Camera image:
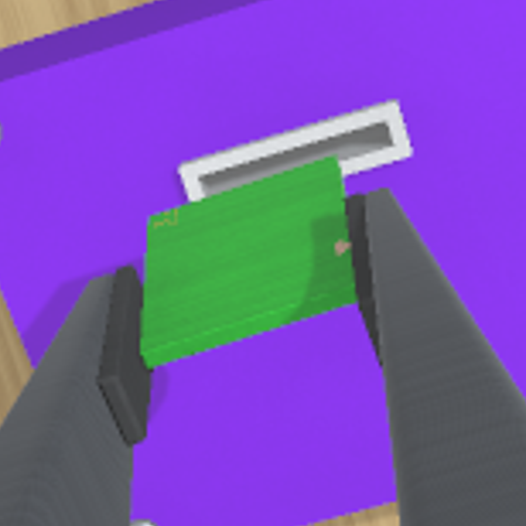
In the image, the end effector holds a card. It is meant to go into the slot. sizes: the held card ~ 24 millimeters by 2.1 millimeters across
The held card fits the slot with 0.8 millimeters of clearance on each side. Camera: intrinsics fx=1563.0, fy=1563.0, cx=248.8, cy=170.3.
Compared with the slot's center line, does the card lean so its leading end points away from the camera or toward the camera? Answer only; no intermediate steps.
toward
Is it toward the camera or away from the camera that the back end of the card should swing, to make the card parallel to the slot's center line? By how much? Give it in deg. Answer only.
4° toward
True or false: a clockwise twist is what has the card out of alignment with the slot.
False
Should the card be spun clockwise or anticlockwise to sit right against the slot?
clockwise
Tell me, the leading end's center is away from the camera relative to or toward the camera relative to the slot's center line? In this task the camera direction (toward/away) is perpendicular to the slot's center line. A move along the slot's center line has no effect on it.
toward
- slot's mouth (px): (295, 161)
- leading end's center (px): (244, 192)
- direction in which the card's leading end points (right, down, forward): [-0.03, -0.42, 0.91]
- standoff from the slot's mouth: 14.0 mm
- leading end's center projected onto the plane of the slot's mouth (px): (244, 152)
